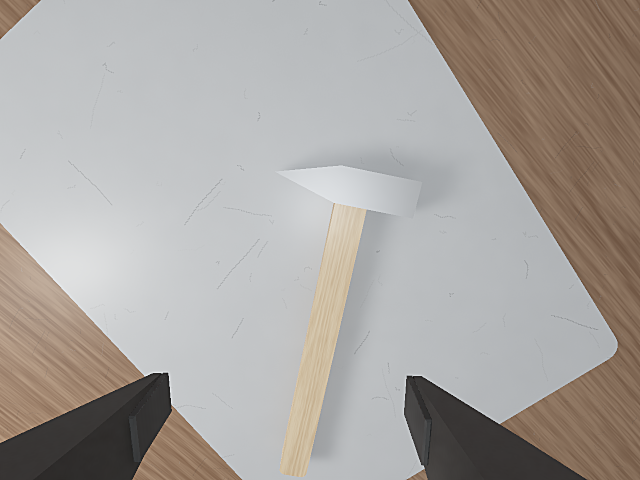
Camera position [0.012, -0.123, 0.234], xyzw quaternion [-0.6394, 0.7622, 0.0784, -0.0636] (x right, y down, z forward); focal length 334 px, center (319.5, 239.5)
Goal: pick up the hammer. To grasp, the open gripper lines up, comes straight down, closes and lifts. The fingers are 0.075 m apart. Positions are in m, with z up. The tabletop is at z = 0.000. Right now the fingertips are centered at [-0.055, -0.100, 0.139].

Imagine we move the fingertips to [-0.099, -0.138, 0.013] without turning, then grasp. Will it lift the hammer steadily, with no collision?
No.
